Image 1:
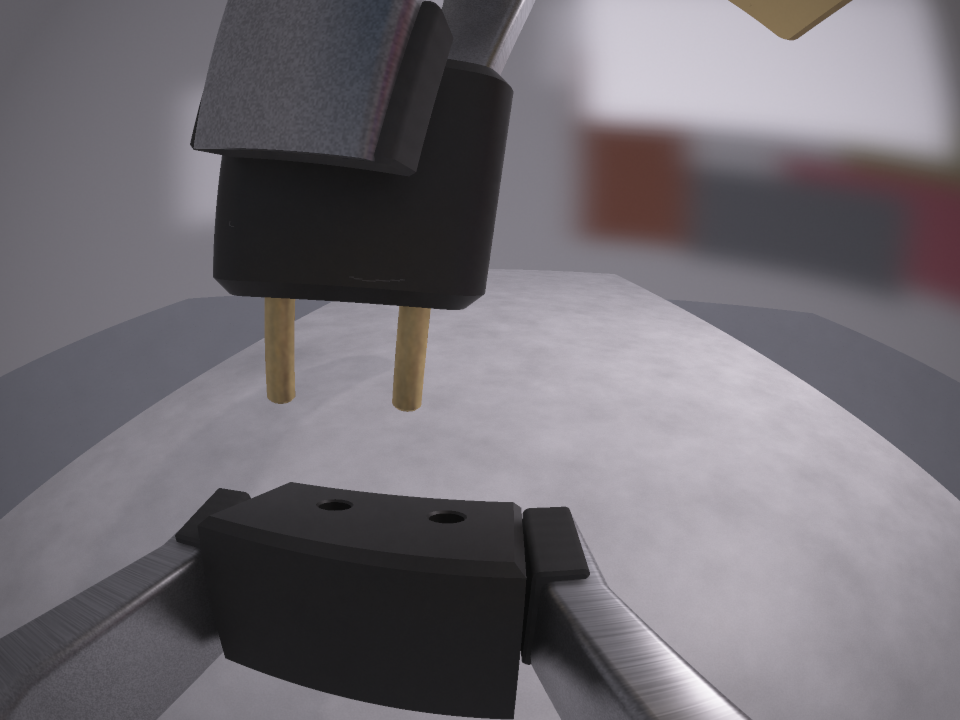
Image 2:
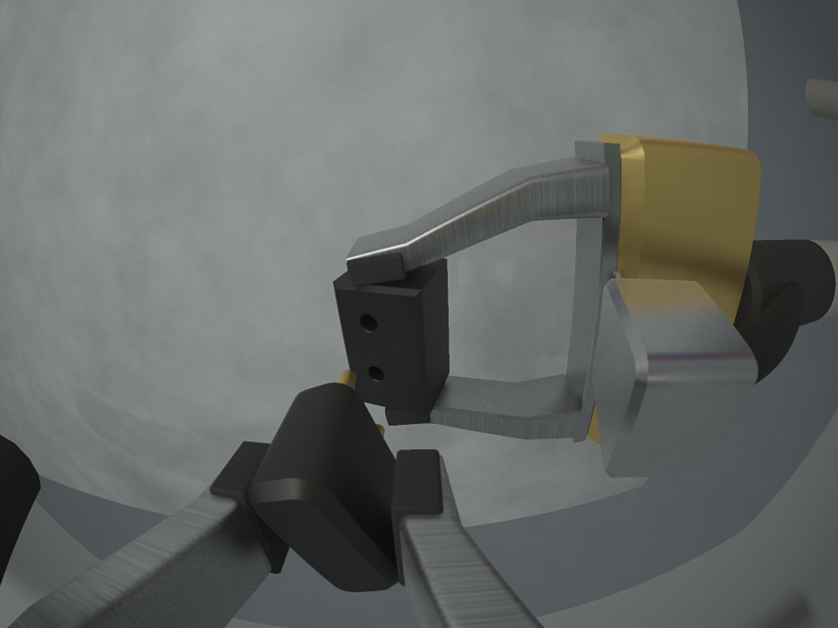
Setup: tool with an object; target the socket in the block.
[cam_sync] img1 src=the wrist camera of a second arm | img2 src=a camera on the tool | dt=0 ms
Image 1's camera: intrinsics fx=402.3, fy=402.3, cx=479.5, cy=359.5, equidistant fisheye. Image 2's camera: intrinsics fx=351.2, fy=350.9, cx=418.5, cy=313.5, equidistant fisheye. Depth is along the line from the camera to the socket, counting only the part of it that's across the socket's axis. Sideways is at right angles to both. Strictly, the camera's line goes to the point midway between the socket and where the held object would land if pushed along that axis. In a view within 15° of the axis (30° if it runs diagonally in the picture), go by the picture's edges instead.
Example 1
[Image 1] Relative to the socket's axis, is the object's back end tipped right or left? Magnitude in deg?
right, 0.5°
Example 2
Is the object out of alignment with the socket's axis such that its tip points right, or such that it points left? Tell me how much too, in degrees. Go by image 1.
left, 0.5°
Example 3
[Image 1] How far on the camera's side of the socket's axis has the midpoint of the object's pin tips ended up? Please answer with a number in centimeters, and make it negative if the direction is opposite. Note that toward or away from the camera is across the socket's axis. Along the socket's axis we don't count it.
0.3
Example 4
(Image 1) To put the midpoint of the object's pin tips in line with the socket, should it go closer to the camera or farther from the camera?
farther
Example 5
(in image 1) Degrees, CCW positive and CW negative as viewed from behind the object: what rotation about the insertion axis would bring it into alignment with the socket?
-18.3°
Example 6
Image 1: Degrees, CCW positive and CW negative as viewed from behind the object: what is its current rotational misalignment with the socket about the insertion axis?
18.3°
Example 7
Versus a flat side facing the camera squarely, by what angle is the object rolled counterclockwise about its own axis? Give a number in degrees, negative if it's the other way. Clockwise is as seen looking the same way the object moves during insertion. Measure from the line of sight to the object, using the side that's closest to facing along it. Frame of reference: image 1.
-5.7
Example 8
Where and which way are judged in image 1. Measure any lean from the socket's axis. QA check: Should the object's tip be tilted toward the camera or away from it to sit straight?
The tip should be tilted 21.2° toward the camera.
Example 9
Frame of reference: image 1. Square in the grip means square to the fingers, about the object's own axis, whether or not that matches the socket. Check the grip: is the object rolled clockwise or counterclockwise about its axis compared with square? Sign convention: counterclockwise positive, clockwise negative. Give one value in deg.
18.9
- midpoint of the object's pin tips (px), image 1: [343, 403]
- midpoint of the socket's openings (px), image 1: [388, 511]
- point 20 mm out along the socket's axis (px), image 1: [388, 387]
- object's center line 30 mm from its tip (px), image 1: [356, 191]
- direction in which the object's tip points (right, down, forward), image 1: [-0.13, 0.95, 0.29]
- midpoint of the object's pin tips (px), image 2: [363, 403]
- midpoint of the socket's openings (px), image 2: [372, 350]
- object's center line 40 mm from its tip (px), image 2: [335, 521]
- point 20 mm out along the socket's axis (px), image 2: [339, 390]
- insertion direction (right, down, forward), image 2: [0.34, -0.47, 0.82]
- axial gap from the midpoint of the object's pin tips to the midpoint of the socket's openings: 1.8 cm
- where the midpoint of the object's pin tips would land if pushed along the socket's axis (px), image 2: [388, 367]
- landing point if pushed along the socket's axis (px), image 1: [344, 516]
